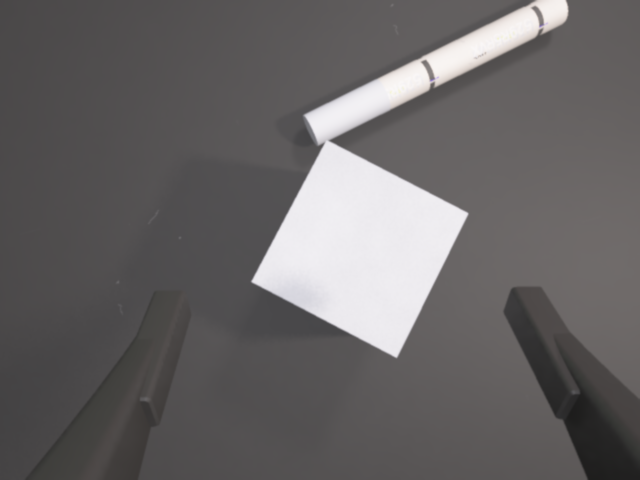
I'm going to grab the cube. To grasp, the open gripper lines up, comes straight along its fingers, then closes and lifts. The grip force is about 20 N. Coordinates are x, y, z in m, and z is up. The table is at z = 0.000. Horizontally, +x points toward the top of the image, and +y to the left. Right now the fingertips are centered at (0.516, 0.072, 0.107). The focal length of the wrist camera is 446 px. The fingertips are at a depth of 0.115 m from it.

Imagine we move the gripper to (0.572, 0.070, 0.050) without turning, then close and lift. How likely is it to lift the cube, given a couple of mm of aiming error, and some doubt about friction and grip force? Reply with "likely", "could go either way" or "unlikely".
unlikely

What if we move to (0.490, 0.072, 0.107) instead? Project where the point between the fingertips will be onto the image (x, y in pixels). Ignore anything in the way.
(349, 403)

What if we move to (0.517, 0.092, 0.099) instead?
(273, 294)

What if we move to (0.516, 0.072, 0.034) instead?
(334, 290)

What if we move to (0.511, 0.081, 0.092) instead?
(311, 314)

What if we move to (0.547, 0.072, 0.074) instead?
(340, 202)

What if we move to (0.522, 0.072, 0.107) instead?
(348, 278)

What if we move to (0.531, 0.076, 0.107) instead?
(331, 243)

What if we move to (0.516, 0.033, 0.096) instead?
(482, 298)
